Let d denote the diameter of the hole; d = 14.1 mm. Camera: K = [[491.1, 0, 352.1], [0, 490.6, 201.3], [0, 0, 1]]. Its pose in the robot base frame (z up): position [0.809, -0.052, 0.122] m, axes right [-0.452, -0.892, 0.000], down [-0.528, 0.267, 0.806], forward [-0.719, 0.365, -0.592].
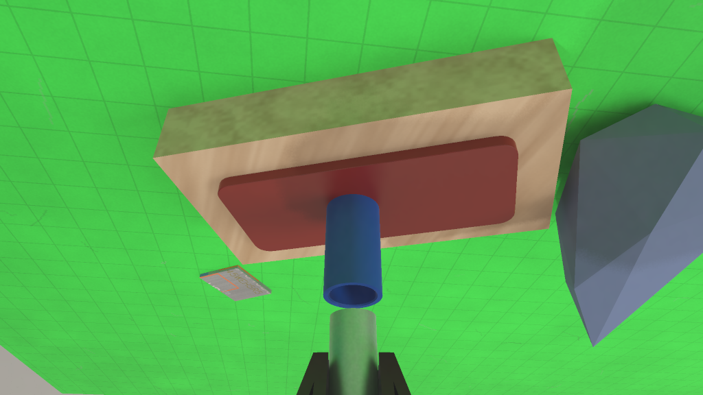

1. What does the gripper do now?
It's lined up and straight, so guide it straight in.
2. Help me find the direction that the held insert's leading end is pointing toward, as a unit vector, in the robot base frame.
[0.03, 0.00, -1.00]
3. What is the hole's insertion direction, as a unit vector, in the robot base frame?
[0.00, 0.00, -1.00]
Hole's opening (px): (352, 296)
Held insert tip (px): (352, 317)
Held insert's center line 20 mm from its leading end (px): (353, 388)
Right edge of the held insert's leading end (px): (375, 316)
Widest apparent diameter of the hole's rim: 47 px
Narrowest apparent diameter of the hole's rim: 20 px
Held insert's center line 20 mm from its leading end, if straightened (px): (352, 387)
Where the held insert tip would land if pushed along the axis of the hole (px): (352, 296)
